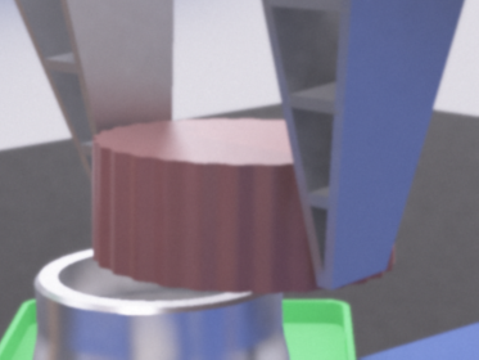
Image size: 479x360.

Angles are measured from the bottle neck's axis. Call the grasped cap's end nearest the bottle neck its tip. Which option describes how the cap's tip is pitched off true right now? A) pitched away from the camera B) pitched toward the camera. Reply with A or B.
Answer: B

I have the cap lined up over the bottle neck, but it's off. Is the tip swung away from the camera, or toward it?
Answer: Toward the camera.

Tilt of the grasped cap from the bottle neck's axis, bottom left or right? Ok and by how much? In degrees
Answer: Left, 2°

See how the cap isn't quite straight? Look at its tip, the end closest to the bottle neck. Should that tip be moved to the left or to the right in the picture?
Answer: Right

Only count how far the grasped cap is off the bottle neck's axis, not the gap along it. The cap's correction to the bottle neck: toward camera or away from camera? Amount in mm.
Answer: Away from camera, 21.3 mm.

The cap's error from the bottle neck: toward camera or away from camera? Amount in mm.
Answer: Toward camera, 21.3 mm.
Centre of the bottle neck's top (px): (157, 272)
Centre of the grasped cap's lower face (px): (241, 257)
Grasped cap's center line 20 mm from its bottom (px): (243, 153)
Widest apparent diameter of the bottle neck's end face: 236 px
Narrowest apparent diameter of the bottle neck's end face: 64 px
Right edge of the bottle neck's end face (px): (276, 271)
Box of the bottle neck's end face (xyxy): [40, 243, 276, 307]
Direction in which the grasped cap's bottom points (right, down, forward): [0.00, 1.00, 0.10]
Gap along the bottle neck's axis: 8.7 mm
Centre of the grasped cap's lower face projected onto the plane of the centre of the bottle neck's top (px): (242, 301)
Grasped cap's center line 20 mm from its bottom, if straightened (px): (239, 153)
